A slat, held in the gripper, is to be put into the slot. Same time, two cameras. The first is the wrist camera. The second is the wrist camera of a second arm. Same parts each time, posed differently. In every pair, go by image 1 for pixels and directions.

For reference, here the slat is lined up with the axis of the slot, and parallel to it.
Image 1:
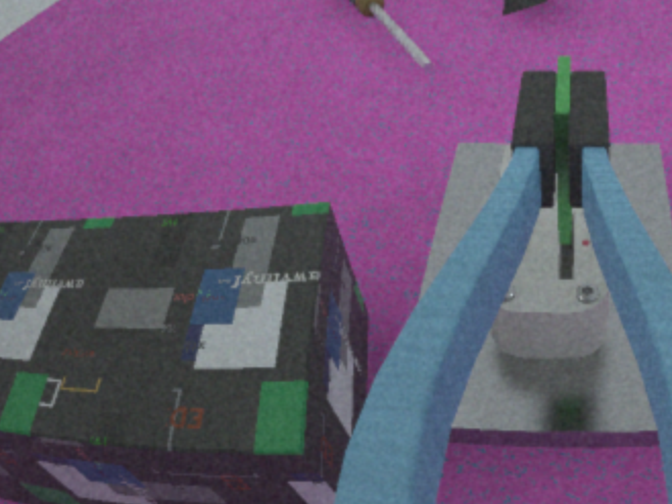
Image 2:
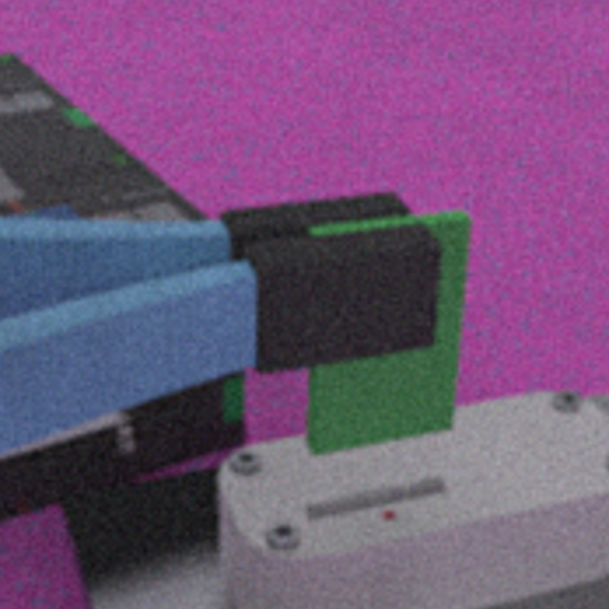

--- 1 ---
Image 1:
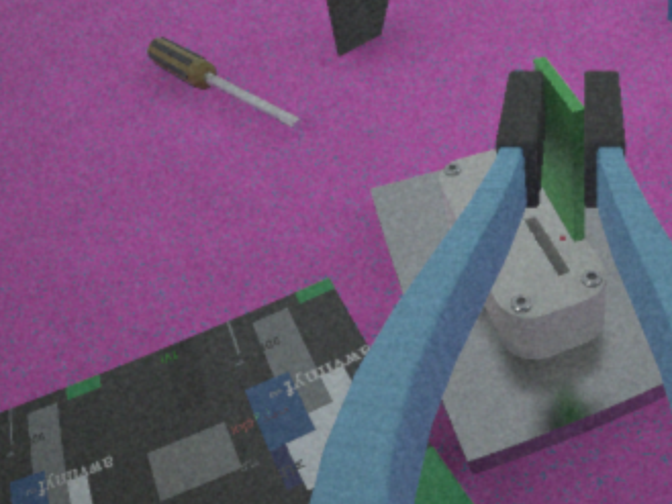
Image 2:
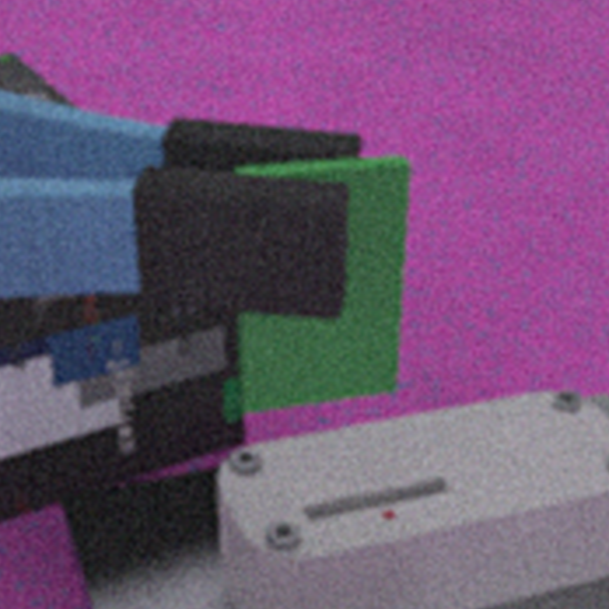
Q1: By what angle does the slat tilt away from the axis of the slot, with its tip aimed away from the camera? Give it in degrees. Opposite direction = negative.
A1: 0

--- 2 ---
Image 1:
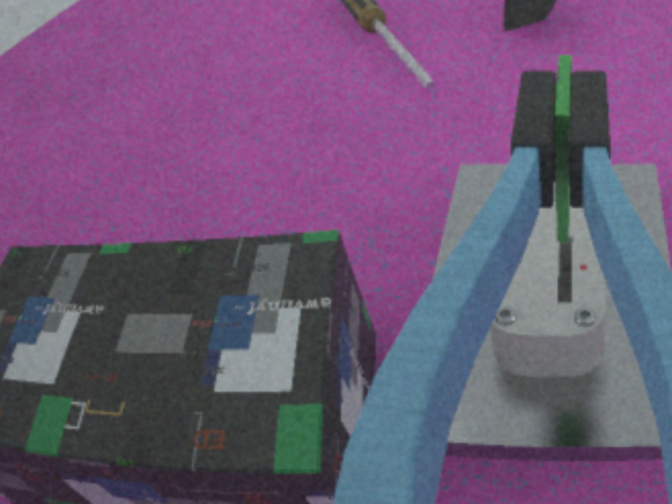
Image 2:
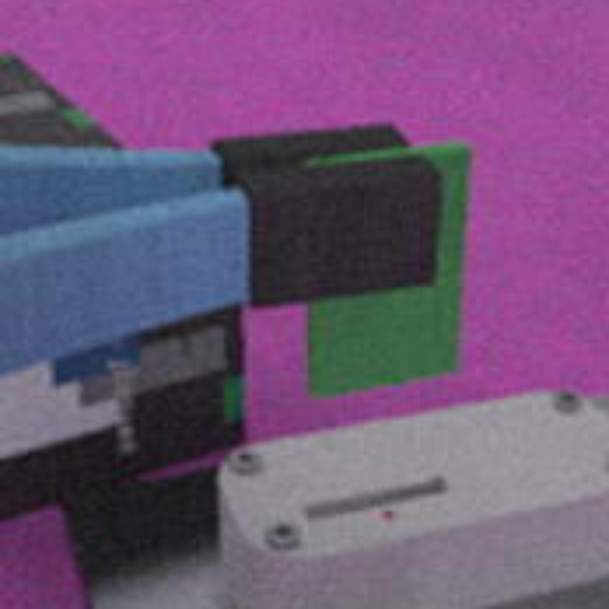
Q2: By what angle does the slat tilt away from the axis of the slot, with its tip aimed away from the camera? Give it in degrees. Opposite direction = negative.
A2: 2

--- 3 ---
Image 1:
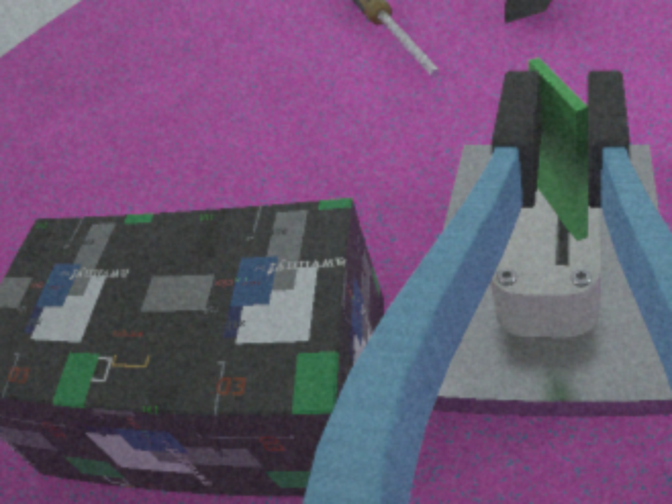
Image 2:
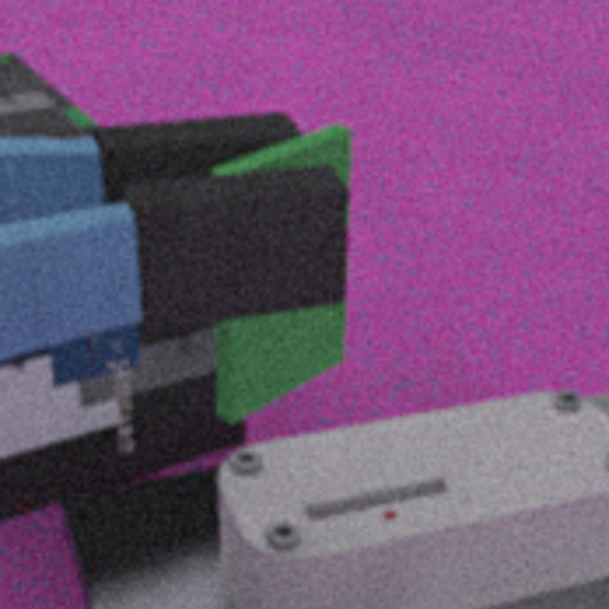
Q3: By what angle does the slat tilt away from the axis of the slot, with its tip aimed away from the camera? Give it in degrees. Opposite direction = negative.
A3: 0
